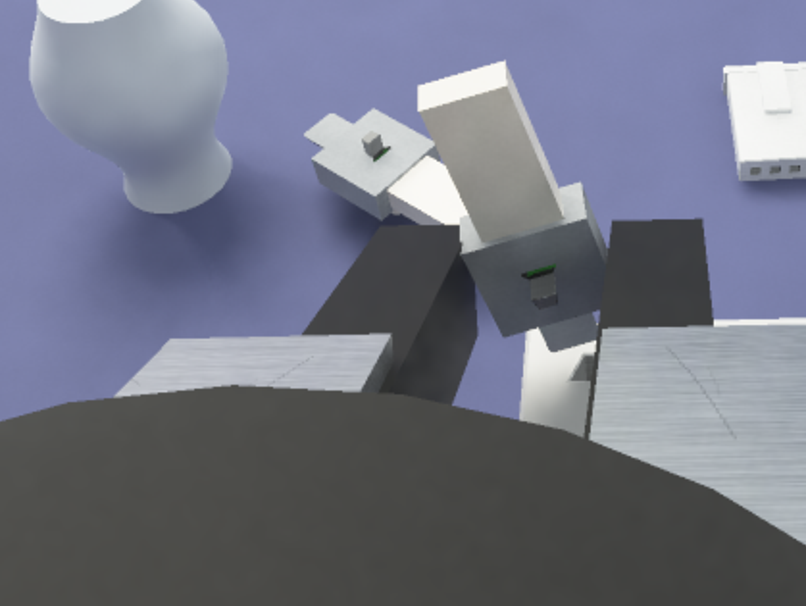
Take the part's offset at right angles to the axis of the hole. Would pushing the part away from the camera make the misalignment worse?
Yes

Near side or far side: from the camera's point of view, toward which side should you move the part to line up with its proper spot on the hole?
Near side

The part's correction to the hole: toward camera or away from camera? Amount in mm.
Toward camera, 2 mm.

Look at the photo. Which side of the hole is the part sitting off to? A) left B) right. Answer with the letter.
A

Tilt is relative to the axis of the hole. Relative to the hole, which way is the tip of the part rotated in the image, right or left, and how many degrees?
Right, 12 degrees

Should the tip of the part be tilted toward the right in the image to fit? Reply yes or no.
no

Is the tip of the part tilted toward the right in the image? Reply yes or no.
yes

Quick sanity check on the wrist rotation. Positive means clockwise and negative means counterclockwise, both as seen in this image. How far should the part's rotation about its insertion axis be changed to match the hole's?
9°

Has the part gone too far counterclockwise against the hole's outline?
Yes

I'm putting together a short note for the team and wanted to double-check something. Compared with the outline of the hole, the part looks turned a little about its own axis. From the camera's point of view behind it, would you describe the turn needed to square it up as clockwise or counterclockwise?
Clockwise

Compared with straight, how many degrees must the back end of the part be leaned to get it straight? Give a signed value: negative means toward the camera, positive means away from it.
-6°
